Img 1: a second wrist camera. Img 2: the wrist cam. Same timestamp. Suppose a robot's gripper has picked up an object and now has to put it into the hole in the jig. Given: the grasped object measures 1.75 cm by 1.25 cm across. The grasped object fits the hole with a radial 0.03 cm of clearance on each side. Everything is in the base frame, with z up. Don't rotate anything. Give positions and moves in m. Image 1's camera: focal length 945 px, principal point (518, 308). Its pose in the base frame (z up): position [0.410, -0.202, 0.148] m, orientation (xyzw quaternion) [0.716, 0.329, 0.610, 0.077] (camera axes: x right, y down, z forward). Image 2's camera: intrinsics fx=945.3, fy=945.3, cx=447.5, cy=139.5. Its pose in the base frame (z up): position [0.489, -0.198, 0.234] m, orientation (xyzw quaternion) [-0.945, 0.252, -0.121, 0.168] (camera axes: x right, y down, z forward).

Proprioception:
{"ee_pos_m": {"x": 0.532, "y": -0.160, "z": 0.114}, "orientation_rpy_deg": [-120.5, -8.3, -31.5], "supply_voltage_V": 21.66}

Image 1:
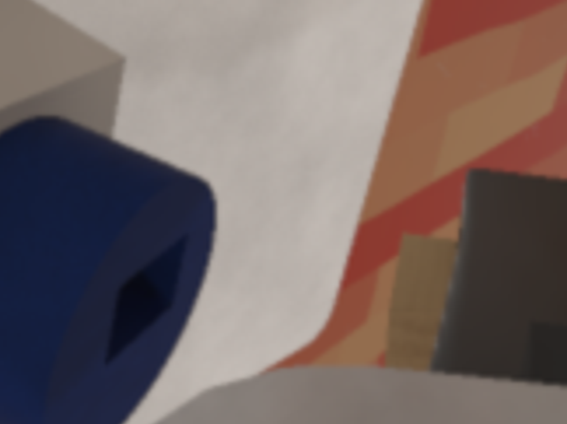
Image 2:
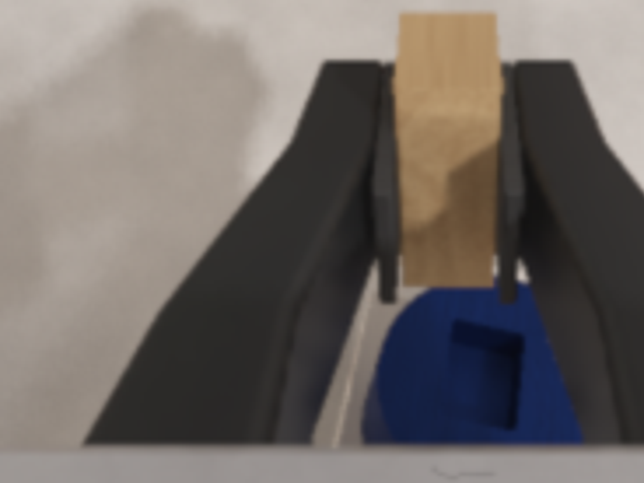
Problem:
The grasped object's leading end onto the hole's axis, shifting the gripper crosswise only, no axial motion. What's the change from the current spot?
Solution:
{"x": 0.008, "y": -0.010, "z": 0.001}

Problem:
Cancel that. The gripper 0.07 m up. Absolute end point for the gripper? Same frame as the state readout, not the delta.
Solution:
{"x": 0.532, "y": -0.160, "z": 0.184}

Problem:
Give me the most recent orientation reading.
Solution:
[-120.5, -8.3, -31.5]
